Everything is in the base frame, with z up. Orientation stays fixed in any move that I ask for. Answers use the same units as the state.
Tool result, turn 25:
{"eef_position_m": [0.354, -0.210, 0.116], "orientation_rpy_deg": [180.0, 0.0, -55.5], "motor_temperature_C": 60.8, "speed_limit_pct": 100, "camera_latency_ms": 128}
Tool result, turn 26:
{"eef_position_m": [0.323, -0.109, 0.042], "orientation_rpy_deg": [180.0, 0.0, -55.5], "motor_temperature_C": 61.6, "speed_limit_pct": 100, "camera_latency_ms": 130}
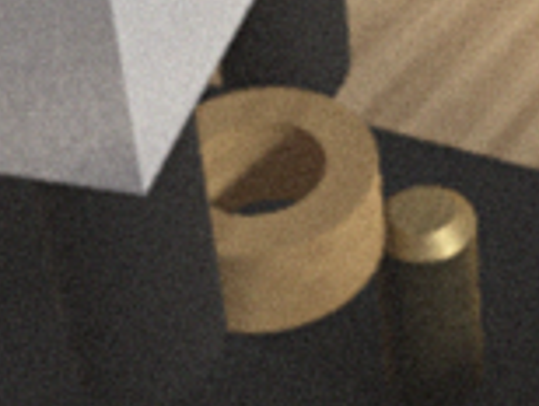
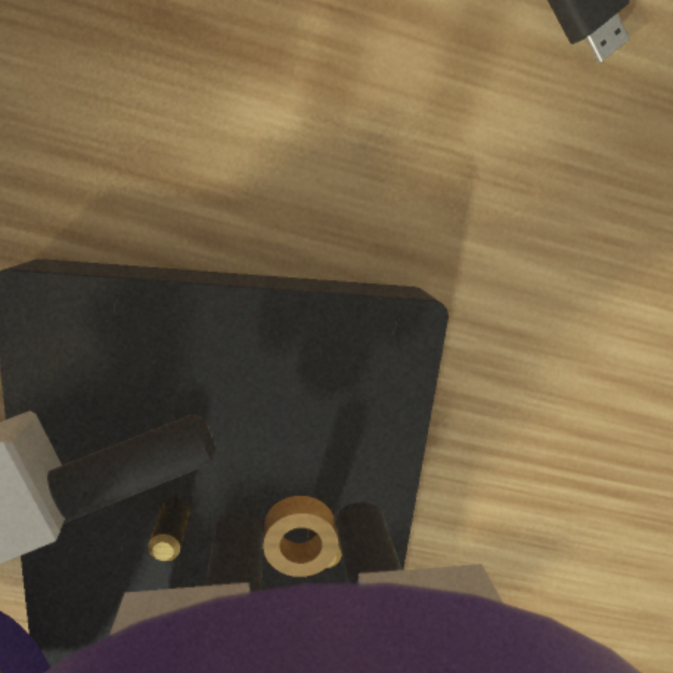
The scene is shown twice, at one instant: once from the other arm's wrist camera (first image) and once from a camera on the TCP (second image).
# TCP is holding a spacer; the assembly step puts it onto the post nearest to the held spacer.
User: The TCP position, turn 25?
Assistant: [0.354, -0.210, 0.116]
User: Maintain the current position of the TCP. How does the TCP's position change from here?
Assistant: [0.000, 0.000, 0.000]
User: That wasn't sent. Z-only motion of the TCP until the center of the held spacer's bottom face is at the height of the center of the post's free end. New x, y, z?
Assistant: [0.323, -0.109, 0.042]
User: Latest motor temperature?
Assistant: 61.6 C
